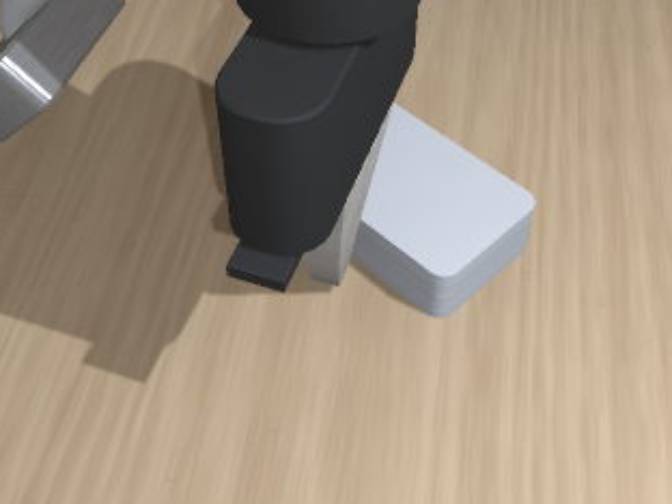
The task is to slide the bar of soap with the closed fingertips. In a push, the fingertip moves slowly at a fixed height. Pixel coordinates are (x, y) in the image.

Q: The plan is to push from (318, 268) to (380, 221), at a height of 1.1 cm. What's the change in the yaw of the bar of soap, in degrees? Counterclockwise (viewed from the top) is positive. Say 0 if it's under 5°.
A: 0
